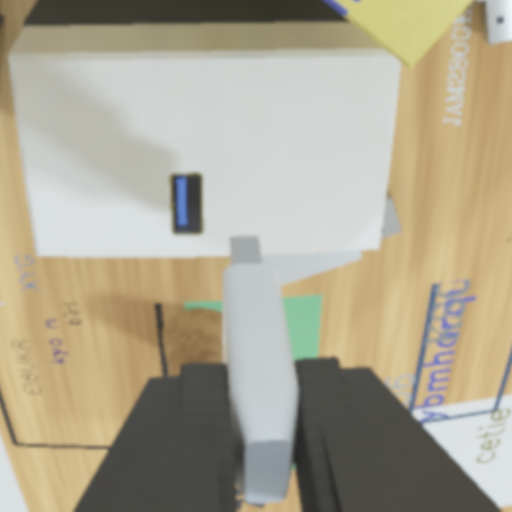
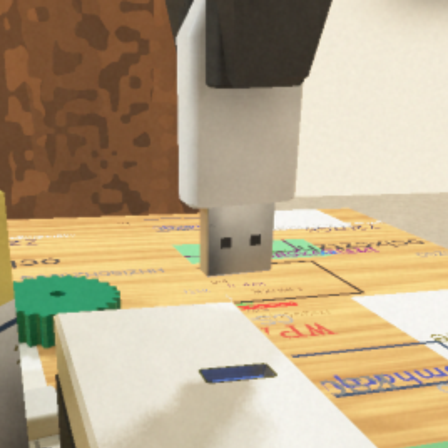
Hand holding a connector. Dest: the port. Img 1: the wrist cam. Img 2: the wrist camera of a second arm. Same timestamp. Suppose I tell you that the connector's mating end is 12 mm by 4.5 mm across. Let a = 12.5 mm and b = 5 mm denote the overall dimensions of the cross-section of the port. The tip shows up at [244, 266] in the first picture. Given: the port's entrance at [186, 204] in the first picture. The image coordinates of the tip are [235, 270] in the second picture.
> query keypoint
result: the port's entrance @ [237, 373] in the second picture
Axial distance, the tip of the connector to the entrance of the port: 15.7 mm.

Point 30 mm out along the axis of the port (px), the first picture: [187, 321]
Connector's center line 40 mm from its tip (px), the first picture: [265, 461]
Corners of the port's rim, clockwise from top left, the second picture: [199, 370], [265, 364], [276, 376], [208, 382]
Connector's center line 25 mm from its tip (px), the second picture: [239, 115]
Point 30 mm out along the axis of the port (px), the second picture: [252, 196]
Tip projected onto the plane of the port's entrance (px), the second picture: [229, 351]
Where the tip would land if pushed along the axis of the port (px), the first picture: [238, 211]

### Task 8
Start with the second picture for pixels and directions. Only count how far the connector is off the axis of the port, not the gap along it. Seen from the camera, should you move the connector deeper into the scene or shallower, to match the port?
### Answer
Shallower

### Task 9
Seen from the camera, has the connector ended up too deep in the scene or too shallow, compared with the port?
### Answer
Too deep

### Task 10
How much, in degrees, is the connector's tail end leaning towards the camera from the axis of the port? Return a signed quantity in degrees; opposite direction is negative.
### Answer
1

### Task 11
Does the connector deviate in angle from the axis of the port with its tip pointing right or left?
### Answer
Right

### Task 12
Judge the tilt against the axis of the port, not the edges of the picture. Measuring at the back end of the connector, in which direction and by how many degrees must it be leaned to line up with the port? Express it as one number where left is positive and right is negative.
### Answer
-3°

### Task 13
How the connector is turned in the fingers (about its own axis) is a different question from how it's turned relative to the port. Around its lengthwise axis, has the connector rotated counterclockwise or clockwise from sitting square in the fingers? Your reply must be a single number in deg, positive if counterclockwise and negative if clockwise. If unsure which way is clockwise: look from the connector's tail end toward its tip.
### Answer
0
